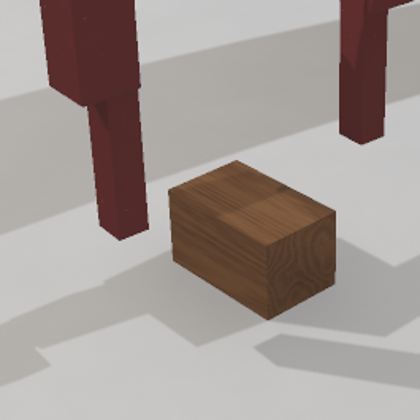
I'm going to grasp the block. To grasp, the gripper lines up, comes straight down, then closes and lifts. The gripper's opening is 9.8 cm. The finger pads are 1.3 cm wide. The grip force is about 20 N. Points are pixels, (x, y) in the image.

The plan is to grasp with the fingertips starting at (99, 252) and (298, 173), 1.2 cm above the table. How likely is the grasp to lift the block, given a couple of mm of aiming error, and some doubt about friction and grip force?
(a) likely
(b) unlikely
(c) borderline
b
